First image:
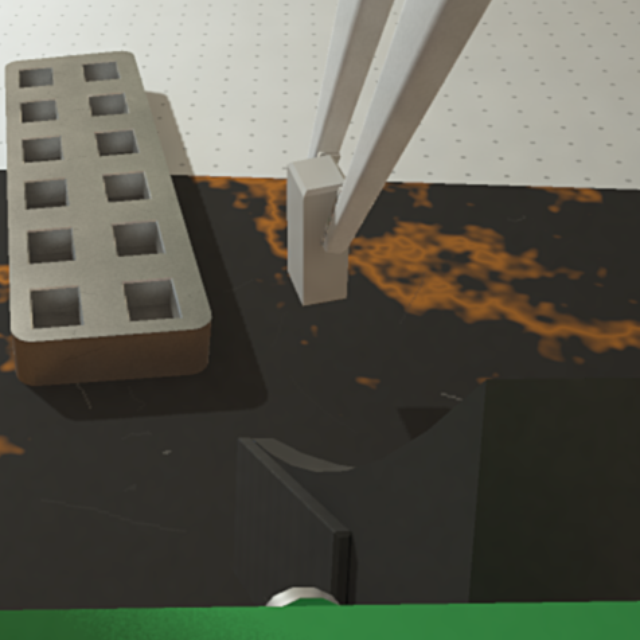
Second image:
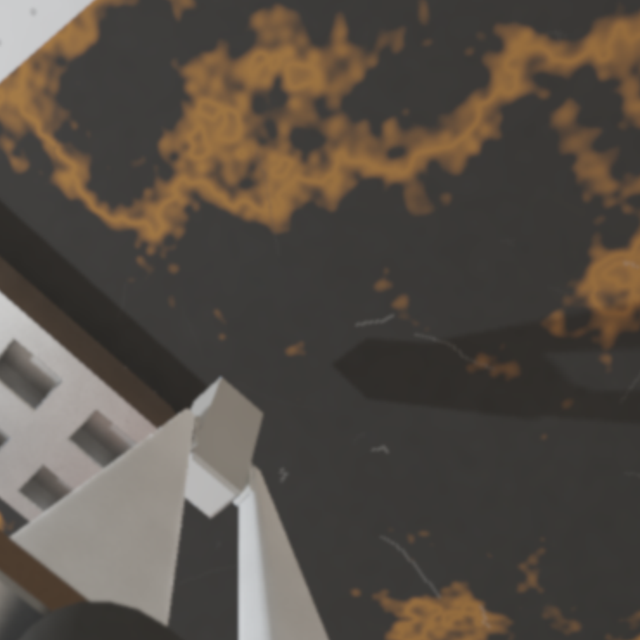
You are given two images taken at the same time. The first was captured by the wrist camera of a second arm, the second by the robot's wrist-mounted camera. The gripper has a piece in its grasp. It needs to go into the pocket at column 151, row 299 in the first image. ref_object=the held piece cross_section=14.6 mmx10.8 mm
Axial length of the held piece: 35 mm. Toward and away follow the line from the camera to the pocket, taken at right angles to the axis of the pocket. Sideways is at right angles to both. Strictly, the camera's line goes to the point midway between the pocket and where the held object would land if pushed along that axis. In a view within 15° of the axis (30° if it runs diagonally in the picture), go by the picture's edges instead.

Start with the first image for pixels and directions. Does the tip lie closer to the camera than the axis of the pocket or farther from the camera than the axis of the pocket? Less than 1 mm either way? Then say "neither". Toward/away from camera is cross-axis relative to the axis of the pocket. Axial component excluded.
Closer

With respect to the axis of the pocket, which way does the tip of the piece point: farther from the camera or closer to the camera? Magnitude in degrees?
3° farther

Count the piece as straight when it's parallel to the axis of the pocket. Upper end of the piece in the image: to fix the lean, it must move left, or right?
right

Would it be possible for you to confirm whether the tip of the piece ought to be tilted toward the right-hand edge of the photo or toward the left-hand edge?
It ought to be tilted toward the left-hand edge.
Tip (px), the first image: (316, 286)
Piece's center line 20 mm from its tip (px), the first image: (317, 224)
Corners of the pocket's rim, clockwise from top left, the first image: (123, 282), (170, 278), (180, 316), (130, 320)
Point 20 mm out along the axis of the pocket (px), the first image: (152, 240)
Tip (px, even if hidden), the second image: (229, 405)
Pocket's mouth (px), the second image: (105, 444)
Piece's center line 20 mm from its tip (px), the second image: (214, 448)
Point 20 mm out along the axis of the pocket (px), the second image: (84, 479)
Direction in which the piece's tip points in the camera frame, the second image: [0.22, -0.48, 0.85]
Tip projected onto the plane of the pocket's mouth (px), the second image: (233, 388)
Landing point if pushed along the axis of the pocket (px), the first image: (310, 319)

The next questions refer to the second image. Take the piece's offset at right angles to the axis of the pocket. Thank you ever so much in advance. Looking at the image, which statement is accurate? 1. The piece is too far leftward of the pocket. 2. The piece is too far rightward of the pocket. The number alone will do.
2

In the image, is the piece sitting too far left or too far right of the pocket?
Right
